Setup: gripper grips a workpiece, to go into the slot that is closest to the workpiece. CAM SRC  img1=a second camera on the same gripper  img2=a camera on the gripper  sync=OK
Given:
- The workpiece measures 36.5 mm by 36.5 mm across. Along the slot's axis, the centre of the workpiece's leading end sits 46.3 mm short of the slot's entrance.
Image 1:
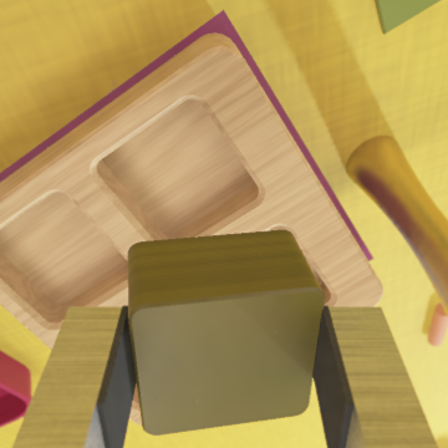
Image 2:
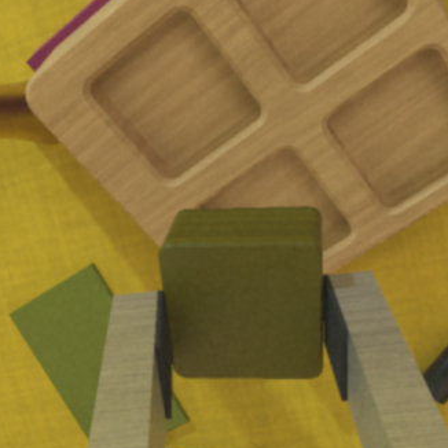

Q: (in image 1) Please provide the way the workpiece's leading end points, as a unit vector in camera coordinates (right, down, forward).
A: [-0.17, -0.54, 0.82]
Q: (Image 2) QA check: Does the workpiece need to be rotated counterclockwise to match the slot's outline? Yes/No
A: Yes
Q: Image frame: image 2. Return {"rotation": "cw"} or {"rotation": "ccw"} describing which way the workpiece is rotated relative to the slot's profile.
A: {"rotation": "cw"}
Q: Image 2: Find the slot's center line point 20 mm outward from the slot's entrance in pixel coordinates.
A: (277, 255)
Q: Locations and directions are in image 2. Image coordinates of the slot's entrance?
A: (275, 224)
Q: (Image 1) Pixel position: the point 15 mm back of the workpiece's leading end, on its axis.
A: (223, 346)
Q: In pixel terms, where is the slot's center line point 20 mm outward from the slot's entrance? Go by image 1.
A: (179, 211)
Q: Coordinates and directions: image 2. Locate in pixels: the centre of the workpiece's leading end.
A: (251, 273)
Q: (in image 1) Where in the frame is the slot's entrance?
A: (179, 183)
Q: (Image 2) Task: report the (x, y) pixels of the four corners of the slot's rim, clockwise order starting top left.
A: (192, 213), (289, 146), (356, 234), (262, 293)
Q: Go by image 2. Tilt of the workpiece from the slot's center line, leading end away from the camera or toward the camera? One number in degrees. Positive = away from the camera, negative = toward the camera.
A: 4
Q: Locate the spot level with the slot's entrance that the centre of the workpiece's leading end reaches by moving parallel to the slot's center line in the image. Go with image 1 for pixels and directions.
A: (205, 214)
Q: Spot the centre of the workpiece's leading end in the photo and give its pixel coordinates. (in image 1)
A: (213, 300)
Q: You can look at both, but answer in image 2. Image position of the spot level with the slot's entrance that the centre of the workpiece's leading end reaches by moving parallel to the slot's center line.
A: (250, 195)
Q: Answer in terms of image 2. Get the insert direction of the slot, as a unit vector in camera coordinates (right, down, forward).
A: [-0.01, -0.56, 0.83]
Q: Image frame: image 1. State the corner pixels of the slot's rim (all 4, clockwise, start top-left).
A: (90, 168), (194, 95), (264, 196), (166, 257)
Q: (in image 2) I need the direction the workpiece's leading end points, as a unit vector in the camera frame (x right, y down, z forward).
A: [0.09, -0.49, 0.87]
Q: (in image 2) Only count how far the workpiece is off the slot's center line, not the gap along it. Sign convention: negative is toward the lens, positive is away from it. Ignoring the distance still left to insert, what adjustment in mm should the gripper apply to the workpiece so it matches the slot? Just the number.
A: 11
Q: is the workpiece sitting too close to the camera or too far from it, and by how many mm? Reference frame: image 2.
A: too close to the camera, 11 mm
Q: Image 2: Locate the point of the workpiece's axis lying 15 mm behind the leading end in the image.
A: (245, 302)
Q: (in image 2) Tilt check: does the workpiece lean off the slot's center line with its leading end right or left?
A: right
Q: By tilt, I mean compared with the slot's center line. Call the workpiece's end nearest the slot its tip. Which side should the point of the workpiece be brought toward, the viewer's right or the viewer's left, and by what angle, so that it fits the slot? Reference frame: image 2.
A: The viewer's left, 5°
